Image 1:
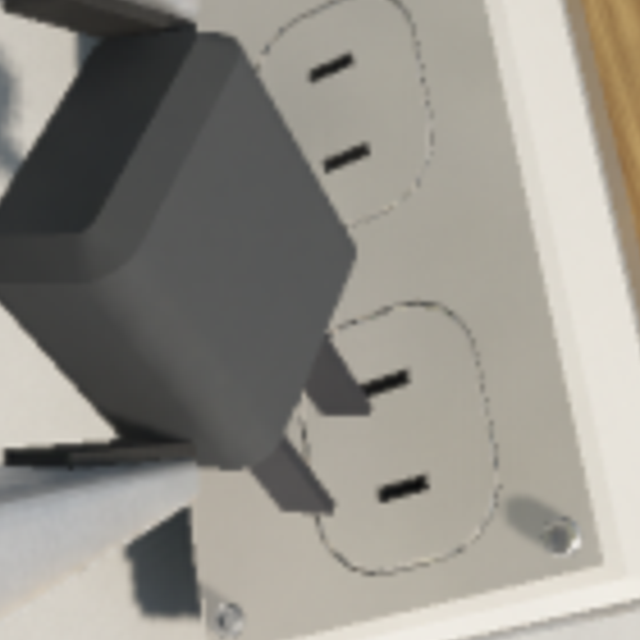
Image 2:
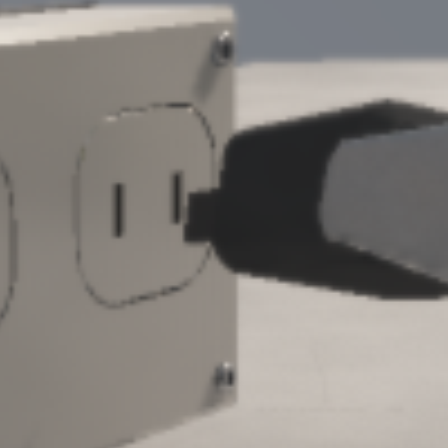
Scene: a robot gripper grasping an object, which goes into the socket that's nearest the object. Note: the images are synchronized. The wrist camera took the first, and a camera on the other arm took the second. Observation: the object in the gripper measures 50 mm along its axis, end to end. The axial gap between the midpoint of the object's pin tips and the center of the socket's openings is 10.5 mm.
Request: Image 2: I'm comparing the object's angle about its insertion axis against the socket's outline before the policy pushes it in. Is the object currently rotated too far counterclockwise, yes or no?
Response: No.
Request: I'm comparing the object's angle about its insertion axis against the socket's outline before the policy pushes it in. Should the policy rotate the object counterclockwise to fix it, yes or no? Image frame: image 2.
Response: Yes.
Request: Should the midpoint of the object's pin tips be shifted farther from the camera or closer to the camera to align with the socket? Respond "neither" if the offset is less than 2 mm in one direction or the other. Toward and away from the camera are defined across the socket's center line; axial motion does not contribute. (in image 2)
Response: Closer
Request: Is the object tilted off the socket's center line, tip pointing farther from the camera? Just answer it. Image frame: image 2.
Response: Yes
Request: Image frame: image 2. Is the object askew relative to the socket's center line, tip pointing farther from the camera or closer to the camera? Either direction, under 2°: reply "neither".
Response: Farther
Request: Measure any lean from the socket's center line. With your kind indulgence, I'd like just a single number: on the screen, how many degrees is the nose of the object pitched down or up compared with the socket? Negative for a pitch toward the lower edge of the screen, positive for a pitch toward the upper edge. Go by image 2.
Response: -5.9°
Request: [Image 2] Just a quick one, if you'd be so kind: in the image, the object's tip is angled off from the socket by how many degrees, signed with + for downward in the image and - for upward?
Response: +5.9°
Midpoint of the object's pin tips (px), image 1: [329, 459]
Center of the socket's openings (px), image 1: [393, 435]
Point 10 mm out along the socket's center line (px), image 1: [348, 424]
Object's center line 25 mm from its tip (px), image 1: [227, 317]
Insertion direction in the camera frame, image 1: [0.49, 0.18, 0.85]
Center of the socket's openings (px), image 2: [148, 203]
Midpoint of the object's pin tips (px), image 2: [232, 226]
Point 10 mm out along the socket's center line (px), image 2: [213, 208]
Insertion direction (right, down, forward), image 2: [-0.74, -0.13, 0.66]
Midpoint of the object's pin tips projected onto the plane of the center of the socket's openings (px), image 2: [164, 221]
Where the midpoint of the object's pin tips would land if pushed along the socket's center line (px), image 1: [377, 470]
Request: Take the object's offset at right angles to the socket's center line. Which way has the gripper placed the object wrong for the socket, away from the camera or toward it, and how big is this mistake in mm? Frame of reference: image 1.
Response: Away from the camera, 1 mm.
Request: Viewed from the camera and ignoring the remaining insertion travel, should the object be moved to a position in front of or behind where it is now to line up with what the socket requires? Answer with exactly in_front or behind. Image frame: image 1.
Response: in_front
